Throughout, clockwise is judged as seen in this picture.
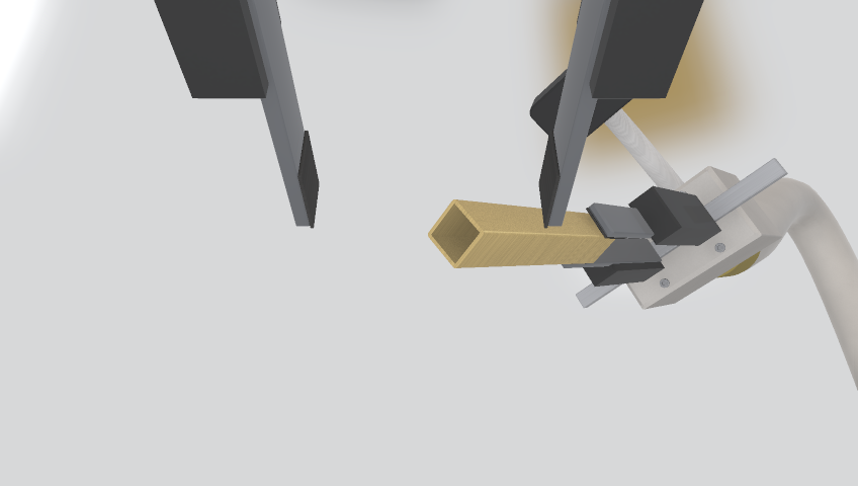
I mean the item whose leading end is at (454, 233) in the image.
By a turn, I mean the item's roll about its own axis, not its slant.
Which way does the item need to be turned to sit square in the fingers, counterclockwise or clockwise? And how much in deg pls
Clockwise, 12°
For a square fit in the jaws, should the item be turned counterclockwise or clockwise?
Clockwise
